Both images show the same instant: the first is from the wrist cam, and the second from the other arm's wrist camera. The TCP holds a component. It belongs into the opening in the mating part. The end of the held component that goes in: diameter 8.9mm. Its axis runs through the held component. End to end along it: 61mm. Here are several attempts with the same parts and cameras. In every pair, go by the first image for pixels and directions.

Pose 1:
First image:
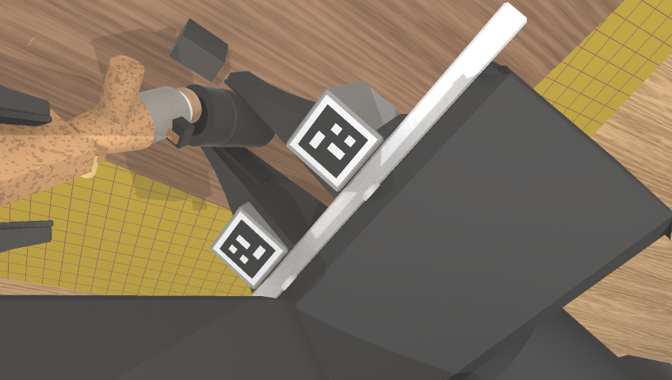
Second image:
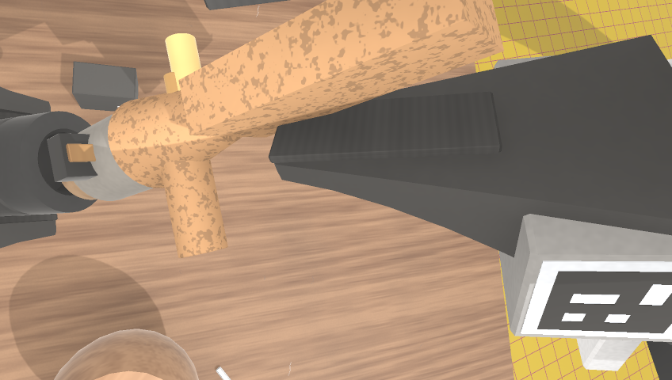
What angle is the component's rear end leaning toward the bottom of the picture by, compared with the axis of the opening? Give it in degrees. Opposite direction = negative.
17
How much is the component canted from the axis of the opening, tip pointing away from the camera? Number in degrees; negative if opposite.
9
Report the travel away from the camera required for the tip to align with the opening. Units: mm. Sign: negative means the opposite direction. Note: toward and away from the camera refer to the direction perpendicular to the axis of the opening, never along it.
-0.6
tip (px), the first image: (187, 105)

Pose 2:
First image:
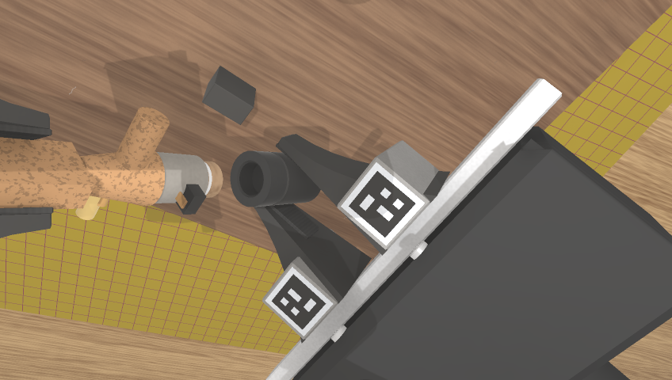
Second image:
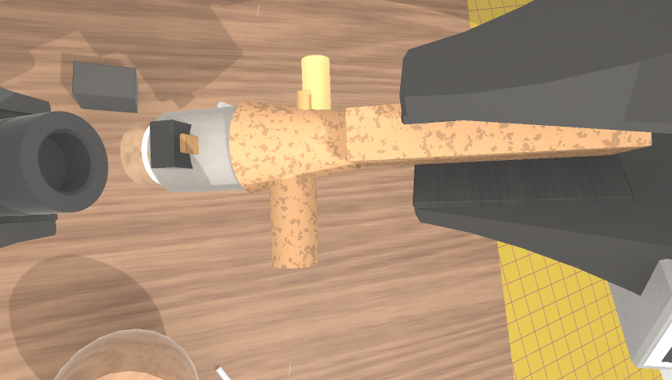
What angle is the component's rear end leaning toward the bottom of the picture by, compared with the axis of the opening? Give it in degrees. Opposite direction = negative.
-2
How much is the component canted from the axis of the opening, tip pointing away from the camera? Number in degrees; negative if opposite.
0
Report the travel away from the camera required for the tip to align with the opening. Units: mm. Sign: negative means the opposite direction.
0.0
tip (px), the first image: (211, 179)

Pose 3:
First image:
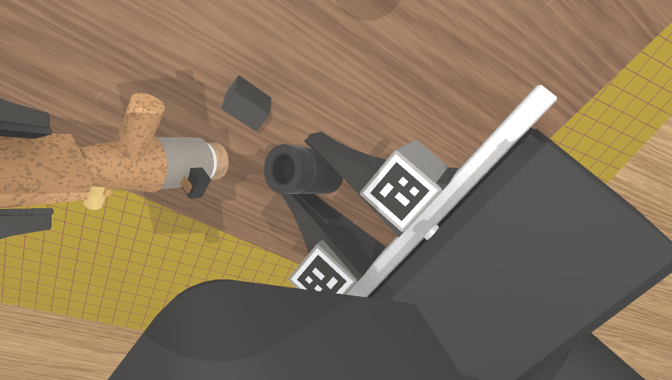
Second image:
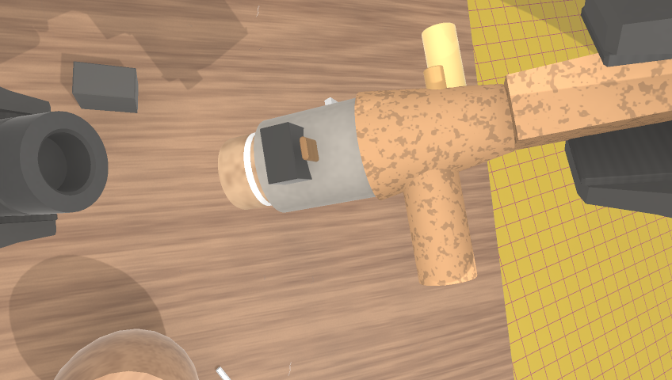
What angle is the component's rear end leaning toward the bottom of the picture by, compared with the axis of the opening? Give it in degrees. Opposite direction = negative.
6
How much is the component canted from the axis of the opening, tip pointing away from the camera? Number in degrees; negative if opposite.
-3
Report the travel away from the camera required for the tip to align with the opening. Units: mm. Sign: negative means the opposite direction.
5.8
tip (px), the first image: (217, 161)

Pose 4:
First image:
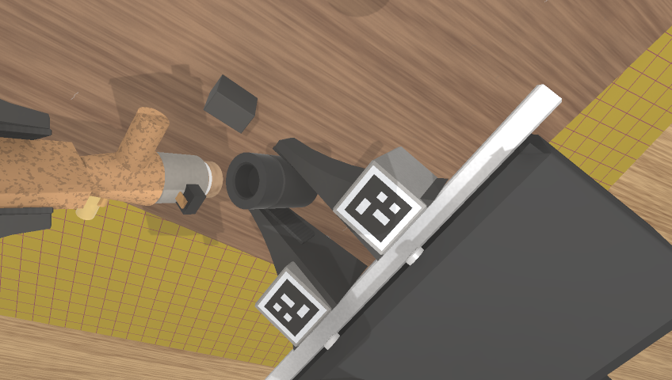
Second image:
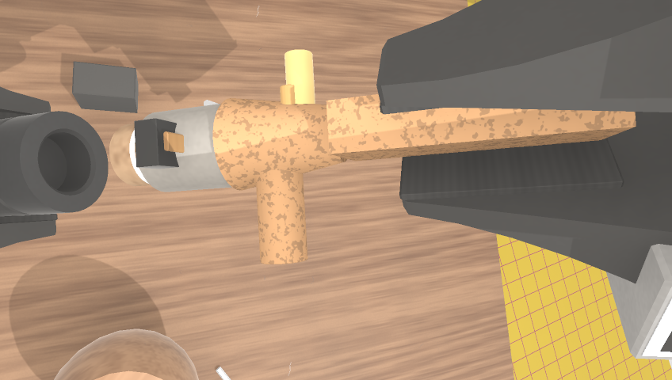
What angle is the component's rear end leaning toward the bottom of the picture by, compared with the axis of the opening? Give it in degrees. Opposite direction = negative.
0
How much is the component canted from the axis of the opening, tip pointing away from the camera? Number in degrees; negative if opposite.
0
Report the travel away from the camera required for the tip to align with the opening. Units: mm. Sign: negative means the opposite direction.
0.0
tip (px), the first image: (211, 179)

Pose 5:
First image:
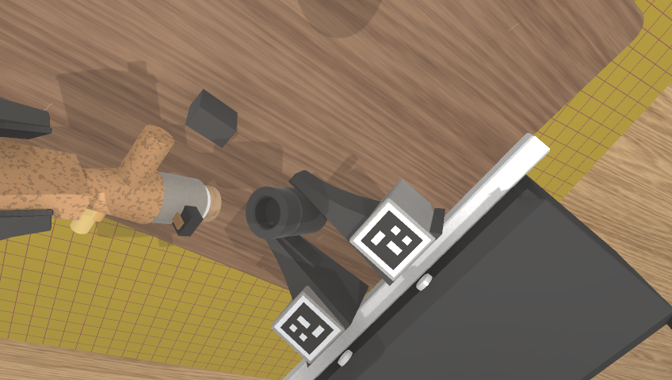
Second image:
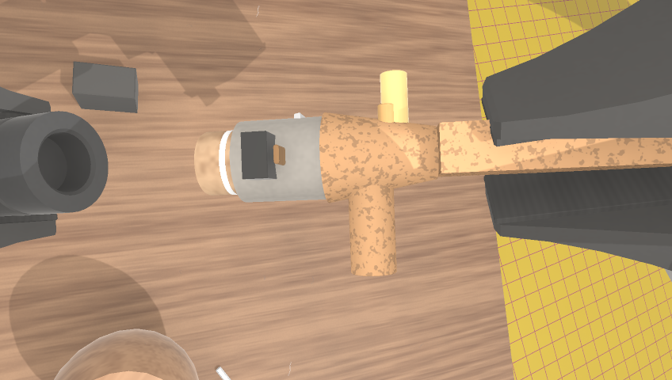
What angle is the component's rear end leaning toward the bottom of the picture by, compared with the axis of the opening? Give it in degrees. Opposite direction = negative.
-7
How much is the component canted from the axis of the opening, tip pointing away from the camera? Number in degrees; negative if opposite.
-5
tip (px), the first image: (209, 204)
